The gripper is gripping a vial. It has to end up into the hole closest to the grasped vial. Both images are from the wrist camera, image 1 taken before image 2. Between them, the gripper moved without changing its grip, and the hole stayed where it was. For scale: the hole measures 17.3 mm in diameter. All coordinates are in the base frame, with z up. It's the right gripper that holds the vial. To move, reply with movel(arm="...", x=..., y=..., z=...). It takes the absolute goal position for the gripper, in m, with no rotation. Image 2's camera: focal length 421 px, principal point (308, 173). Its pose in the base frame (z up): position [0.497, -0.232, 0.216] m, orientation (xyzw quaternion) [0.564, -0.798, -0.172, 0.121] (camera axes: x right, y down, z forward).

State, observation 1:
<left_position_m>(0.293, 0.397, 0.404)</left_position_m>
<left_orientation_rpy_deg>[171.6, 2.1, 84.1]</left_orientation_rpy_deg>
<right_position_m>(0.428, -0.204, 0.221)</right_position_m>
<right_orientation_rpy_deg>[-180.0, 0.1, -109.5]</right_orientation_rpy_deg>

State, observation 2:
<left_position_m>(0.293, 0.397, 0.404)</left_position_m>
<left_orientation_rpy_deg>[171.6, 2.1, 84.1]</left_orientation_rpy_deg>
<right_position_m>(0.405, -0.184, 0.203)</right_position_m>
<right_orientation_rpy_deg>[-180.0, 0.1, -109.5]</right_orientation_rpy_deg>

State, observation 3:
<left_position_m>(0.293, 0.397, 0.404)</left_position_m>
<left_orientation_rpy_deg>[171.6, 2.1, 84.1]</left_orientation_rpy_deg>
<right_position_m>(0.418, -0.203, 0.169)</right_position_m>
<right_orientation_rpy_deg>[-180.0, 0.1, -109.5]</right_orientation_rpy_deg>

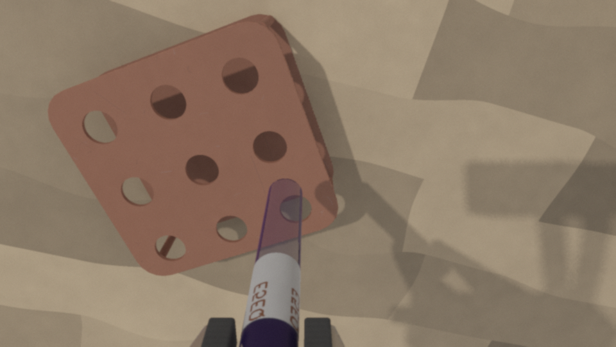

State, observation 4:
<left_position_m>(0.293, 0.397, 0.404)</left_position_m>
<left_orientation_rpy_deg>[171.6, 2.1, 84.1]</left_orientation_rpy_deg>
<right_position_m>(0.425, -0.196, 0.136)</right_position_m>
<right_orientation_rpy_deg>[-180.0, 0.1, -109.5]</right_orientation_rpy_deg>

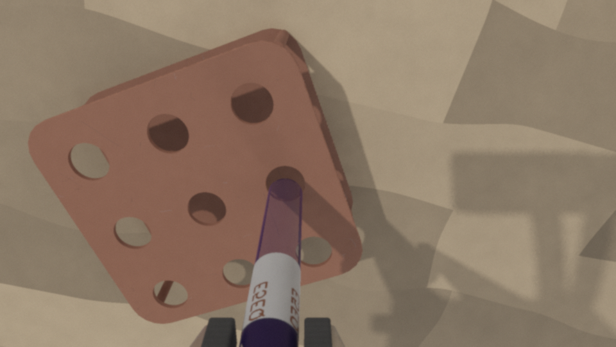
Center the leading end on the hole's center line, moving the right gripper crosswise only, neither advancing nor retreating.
movel(arm="right", x=0.425, y=-0.196, z=0.136)
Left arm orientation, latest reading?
[171.6, 2.1, 84.1]
